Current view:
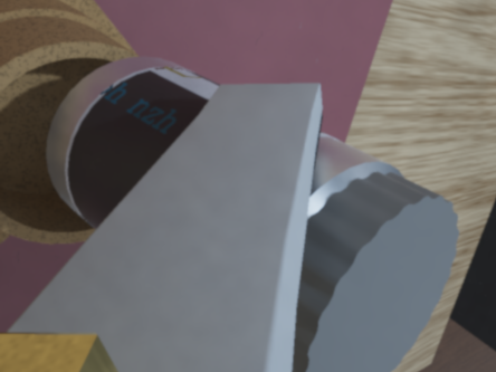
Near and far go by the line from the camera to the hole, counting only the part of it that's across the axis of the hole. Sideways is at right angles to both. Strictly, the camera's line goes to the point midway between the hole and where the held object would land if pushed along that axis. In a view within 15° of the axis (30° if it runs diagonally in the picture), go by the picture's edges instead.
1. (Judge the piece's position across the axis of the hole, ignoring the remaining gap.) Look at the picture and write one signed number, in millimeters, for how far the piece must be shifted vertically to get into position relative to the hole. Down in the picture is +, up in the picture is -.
+11.2 mm
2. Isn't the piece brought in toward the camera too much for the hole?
No
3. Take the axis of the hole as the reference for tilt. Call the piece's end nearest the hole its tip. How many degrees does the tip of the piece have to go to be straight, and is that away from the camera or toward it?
2°, away from the camera
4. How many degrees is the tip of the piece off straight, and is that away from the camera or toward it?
2°, toward the camera
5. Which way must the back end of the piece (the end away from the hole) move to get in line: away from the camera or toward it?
Toward it
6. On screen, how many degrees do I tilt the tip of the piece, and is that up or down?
5°, up
